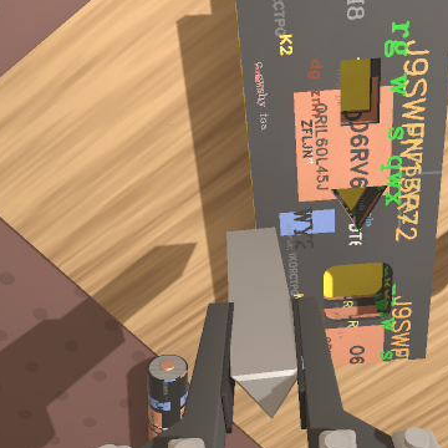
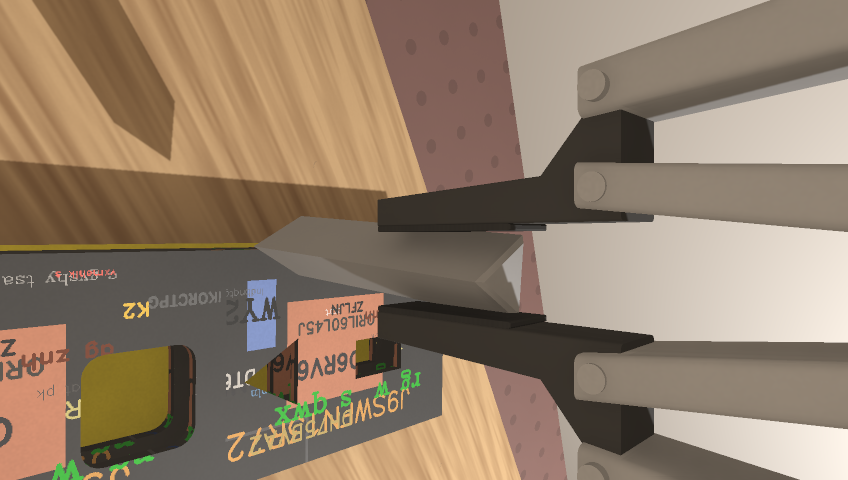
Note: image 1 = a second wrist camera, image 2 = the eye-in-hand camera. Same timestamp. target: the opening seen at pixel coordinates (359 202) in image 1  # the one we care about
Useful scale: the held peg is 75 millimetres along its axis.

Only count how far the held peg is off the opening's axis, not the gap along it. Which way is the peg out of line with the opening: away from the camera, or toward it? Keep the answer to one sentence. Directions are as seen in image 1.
It is out of line away from the camera.
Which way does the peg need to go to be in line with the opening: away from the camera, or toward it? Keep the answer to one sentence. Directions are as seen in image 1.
It needs to go toward the camera.
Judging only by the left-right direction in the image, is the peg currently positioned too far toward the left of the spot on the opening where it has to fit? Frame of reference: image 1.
Yes
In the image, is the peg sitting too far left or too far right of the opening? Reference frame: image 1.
Left
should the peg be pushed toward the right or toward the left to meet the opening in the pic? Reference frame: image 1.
toward the right
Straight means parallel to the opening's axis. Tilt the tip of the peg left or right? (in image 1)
Right
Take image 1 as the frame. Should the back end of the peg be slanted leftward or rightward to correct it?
It should be slanted leftward.
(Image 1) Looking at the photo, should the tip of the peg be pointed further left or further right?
It should be pointed further right.
